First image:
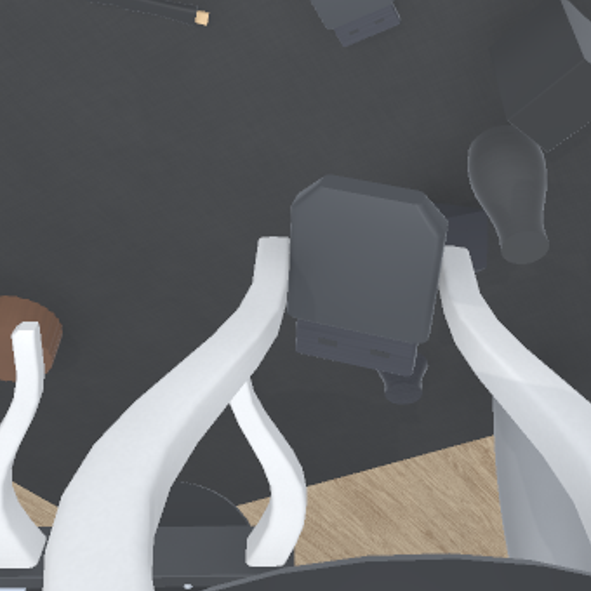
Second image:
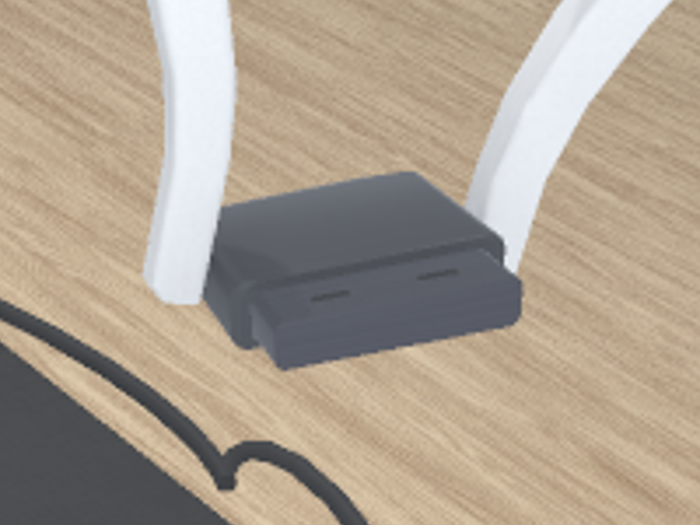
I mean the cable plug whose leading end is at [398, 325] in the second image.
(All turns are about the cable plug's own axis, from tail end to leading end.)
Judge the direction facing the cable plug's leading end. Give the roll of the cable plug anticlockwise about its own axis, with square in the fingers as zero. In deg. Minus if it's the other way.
14.7

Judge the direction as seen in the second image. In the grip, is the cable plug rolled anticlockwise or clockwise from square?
Anticlockwise

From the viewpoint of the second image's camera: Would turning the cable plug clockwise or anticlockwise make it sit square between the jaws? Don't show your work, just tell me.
Clockwise

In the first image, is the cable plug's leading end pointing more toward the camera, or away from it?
Away
